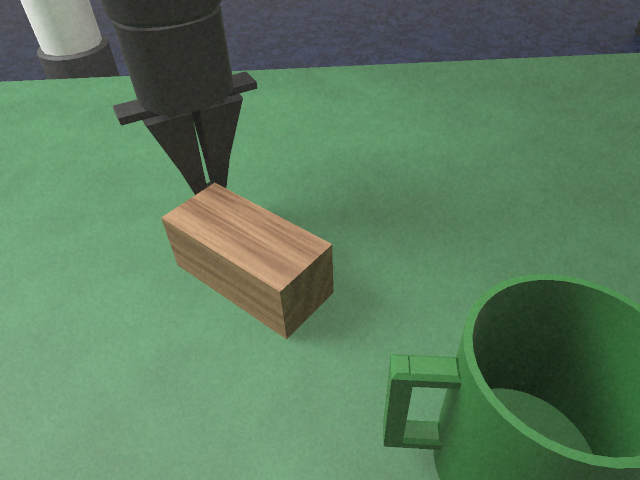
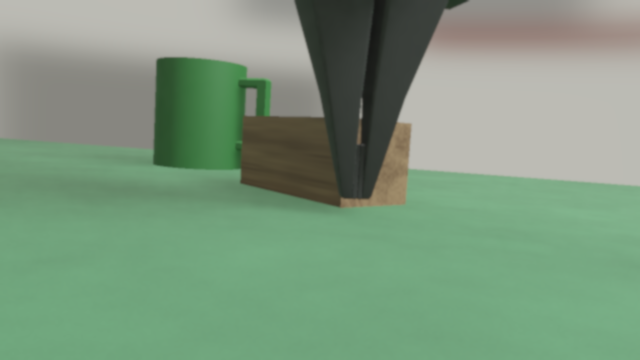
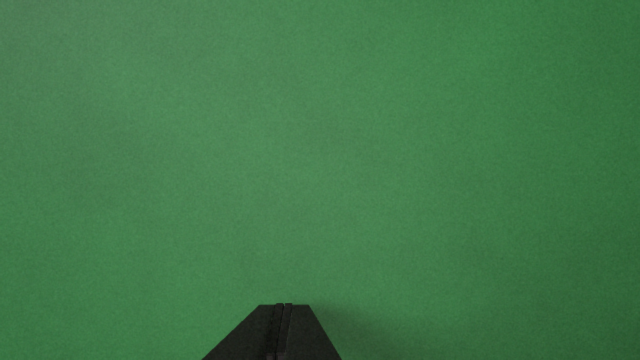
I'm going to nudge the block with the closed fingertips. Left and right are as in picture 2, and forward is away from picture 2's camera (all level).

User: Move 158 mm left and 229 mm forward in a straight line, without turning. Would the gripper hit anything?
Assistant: Yes
